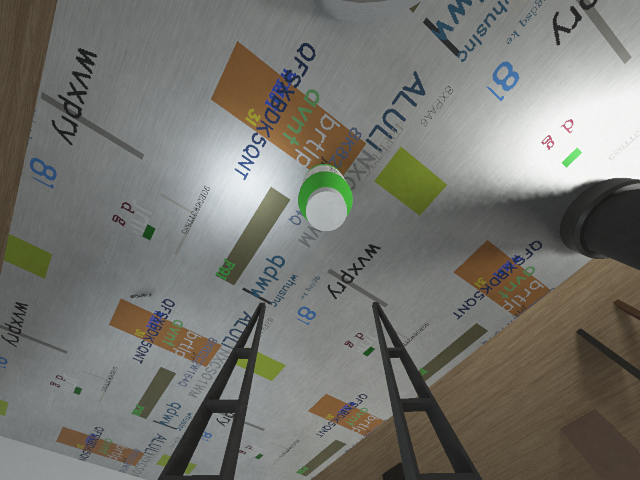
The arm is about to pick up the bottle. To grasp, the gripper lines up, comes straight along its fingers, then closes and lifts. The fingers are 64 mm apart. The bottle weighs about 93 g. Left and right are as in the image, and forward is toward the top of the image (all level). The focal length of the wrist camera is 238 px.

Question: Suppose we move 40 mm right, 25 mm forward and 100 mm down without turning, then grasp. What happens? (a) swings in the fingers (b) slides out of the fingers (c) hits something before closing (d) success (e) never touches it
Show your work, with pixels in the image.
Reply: Open fingertips: (326, 214) and (394, 214)
Their height above the table: 43 mm
Way in: a finger hits the bottle at (325, 220).
Answer: c

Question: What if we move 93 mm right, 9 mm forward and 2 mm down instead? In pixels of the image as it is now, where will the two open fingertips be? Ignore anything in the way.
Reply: (422, 290) and (529, 289)

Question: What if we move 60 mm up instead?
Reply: (231, 409) and (406, 408)
